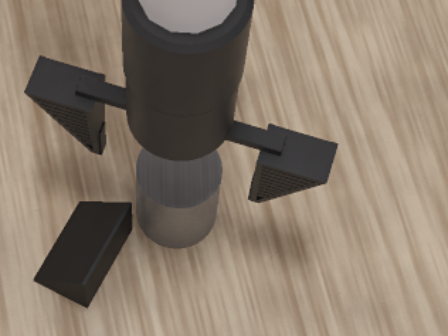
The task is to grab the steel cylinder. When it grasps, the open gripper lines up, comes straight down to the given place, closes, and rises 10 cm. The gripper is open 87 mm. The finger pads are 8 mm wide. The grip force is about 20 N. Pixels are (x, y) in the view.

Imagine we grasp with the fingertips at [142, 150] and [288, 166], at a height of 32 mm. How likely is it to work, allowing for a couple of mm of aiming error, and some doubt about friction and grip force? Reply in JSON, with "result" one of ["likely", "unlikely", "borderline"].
{"result": "unlikely"}
